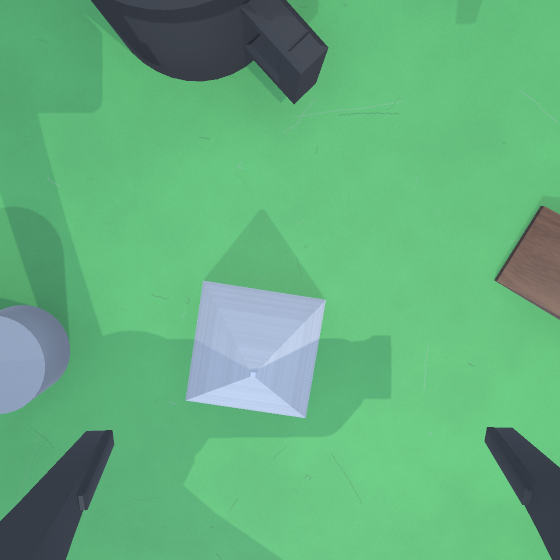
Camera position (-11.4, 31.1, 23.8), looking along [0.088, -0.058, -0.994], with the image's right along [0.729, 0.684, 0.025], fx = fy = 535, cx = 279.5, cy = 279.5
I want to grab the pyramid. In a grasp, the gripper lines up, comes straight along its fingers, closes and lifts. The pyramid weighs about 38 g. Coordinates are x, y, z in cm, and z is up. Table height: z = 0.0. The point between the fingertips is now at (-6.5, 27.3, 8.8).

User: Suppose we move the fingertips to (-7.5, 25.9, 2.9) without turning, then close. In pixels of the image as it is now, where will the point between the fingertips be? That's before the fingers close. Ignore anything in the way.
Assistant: (249, 385)

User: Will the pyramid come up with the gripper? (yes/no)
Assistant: no

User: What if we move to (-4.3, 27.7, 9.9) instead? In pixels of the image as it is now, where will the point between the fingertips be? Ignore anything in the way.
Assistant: (372, 494)

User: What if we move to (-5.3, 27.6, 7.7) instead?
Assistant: (332, 440)

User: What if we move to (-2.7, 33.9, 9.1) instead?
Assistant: (555, 362)

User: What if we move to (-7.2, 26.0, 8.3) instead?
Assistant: (252, 445)

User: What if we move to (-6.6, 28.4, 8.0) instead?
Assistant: (320, 398)

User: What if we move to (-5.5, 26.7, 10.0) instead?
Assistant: (316, 493)

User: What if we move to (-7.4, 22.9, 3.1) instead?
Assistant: (201, 443)
